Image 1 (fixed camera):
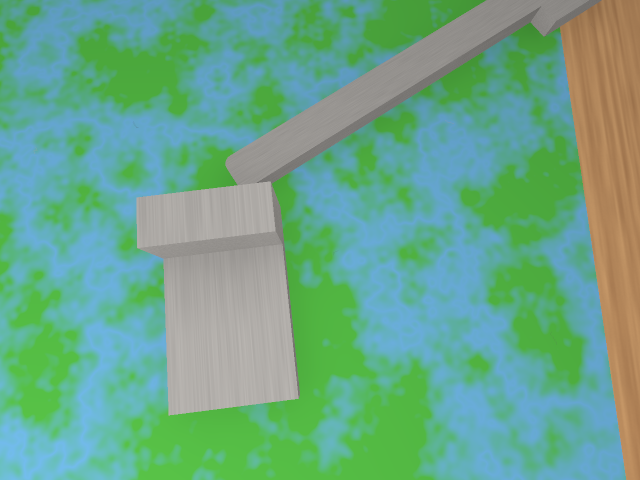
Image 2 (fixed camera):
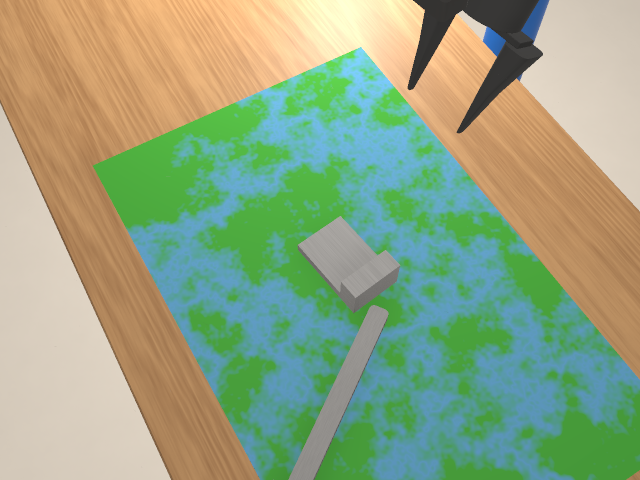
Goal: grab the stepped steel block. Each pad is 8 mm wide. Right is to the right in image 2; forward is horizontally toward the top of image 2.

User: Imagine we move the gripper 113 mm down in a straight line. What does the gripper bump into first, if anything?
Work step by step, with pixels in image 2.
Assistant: Path of the gripper's tip: [434, 110] to [419, 175]
Height above the table: 129 mm to 16 mm
Nothing is in the way.
Answer: Nothing
